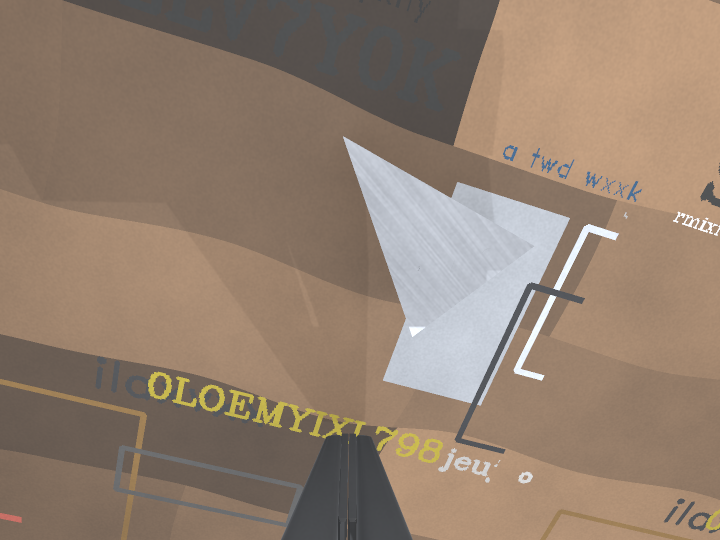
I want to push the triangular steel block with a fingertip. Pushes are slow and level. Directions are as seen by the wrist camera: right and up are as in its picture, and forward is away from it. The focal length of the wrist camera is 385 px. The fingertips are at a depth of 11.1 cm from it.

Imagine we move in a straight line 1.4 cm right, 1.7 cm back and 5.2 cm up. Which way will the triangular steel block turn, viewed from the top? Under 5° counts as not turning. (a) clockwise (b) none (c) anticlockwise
c
